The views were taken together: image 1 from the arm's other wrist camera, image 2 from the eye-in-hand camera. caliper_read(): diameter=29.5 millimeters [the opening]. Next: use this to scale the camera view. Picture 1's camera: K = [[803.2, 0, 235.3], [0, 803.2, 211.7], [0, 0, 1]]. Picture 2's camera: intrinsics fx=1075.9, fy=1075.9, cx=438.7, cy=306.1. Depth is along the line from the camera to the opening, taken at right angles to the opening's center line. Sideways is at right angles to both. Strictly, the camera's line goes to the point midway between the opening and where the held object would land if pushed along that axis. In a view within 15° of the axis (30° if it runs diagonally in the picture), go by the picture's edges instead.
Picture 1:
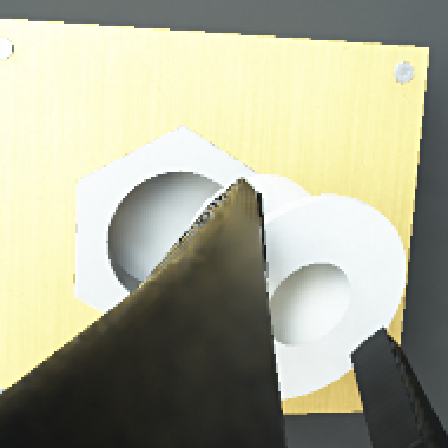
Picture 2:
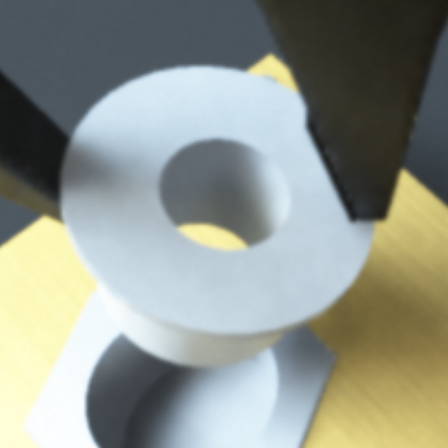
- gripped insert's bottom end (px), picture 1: [252, 244]
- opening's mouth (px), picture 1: [178, 242]
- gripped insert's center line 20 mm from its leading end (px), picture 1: [303, 299]
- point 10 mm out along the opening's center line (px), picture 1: [184, 253]
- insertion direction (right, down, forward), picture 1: [-0.19, -0.18, 0.97]
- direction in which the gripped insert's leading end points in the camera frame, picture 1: [-0.42, -0.43, 0.80]
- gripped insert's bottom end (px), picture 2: [202, 274]
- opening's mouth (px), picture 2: [180, 389]
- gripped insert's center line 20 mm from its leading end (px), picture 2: [223, 200]
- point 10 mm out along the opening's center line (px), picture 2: [162, 361]
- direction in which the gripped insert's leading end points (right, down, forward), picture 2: [-0.31, 0.44, 0.84]
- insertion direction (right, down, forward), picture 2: [0.06, 0.47, 0.88]
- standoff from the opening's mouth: 1.65 cm
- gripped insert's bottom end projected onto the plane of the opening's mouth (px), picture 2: [229, 326]
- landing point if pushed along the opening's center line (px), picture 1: [236, 227]

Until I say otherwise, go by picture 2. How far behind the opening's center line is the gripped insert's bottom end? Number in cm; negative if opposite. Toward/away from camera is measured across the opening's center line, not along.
0.55

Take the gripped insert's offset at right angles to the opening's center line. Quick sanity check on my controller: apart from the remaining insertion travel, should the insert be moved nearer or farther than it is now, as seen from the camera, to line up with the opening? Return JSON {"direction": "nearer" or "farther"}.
{"direction": "nearer"}

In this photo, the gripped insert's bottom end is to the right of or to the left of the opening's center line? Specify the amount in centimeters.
right, 1.11 cm

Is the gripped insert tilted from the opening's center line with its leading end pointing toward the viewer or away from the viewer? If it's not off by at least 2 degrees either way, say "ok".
away

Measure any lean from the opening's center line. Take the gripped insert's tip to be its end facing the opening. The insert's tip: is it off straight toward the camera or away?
Away, by 12°.

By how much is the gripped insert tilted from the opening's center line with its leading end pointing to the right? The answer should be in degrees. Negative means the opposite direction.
-18

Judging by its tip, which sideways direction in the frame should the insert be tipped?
Right

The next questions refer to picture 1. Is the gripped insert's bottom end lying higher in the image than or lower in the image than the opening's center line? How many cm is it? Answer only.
higher, 0.26 cm

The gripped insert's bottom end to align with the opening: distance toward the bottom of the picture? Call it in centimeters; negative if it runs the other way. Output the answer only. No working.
0.26

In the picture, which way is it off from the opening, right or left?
right

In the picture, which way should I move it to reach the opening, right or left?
left
